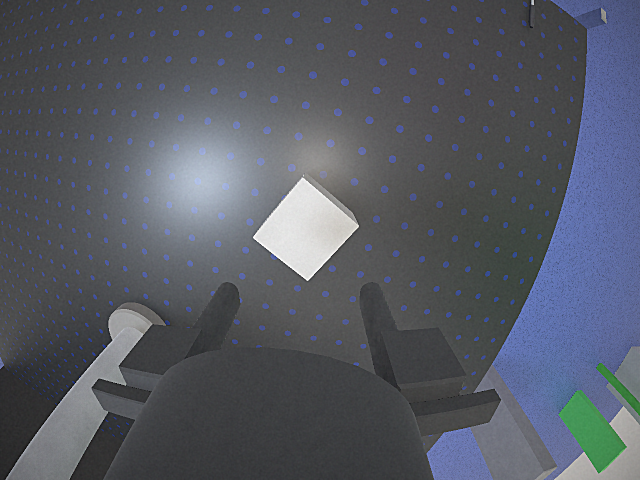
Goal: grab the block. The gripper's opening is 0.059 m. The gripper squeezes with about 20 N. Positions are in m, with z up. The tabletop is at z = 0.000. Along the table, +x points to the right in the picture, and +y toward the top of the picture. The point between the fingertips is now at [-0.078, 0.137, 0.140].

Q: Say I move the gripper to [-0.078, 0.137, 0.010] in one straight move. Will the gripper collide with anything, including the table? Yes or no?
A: Yes
